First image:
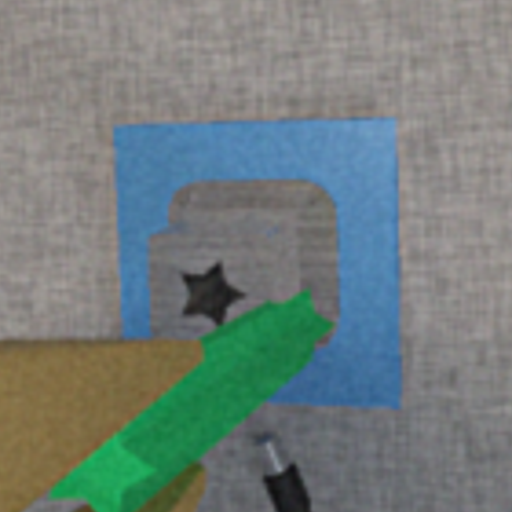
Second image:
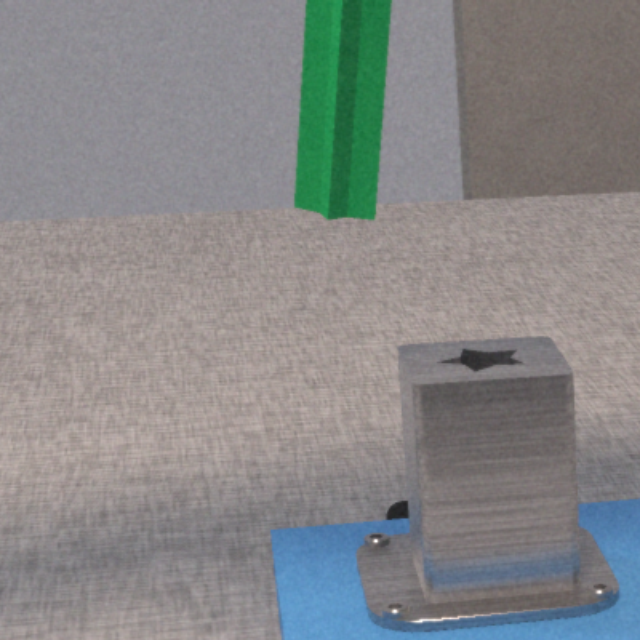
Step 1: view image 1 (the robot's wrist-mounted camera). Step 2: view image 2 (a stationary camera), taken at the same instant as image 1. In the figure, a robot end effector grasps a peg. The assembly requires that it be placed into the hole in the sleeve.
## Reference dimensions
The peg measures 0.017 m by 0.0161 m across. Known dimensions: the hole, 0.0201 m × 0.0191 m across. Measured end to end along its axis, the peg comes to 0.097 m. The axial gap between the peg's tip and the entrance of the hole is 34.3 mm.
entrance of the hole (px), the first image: (210, 295)
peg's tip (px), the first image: (298, 323)
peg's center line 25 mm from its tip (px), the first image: (265, 347)
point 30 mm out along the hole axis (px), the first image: (181, 322)
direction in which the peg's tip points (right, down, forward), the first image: [0.36, -0.02, 0.93]
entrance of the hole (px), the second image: (483, 359)
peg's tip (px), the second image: (337, 211)
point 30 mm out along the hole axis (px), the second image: (476, 223)
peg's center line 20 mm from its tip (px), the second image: (344, 115)
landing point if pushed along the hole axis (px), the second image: (349, 369)
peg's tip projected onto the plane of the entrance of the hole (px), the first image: (316, 290)

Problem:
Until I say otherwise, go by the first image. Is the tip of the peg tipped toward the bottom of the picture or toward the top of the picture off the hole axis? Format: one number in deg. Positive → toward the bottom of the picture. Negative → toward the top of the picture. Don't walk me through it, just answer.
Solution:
3

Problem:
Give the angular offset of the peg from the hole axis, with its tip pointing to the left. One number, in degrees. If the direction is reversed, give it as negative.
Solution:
-8

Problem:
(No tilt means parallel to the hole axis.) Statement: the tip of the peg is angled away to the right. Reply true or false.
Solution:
true

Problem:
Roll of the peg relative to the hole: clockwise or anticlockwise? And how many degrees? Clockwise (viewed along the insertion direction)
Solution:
1° anticlockwise

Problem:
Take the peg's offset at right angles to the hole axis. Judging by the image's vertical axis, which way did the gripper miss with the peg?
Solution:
Up

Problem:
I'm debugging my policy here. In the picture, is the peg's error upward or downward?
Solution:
Upward

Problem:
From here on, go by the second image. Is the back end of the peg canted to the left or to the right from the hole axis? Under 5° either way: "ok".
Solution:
right
